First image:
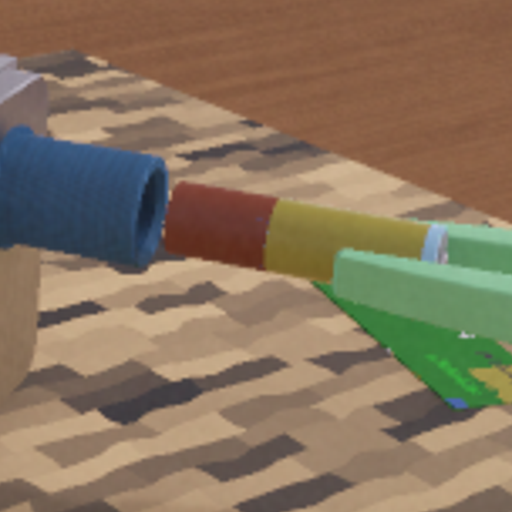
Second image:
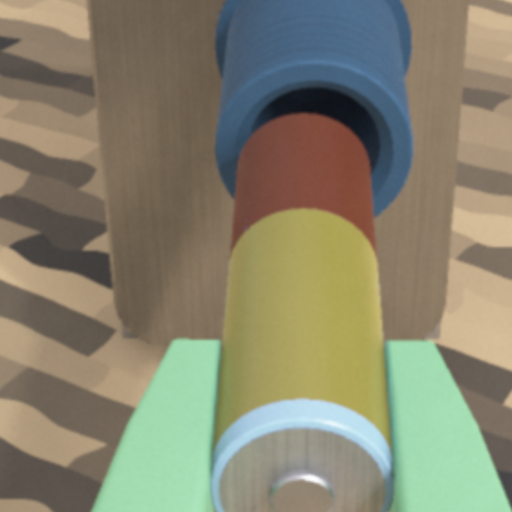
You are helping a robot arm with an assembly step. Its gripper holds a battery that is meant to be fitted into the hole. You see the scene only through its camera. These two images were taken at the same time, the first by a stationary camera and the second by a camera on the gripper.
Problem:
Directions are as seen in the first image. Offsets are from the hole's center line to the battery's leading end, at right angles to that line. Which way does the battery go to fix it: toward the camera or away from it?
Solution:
Away from the camera, 1.6 mm.
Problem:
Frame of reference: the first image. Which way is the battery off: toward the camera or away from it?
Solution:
Toward the camera, 1.6 mm.
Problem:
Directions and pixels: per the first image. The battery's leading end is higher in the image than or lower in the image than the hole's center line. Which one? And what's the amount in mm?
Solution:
lower, 0.1 mm
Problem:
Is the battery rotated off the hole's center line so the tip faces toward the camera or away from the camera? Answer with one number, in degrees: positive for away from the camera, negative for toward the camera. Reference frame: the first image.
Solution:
0
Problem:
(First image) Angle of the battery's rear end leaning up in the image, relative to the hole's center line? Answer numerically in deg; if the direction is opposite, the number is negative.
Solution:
0
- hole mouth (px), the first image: [151, 212]
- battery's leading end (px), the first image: [174, 217]
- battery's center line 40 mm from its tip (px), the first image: [334, 246]
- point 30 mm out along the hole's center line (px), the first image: [269, 233]
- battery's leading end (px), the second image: [303, 172]
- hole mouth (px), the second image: [314, 153]
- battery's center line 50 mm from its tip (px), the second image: [302, 398]
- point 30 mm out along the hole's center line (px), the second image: [315, 268]
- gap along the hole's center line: 6.4 mm
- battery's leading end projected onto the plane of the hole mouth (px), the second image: [303, 150]
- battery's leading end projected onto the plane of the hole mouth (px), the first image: [149, 212]
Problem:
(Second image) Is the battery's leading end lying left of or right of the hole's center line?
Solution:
left
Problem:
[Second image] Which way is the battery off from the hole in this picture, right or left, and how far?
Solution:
Left, 1.5 mm
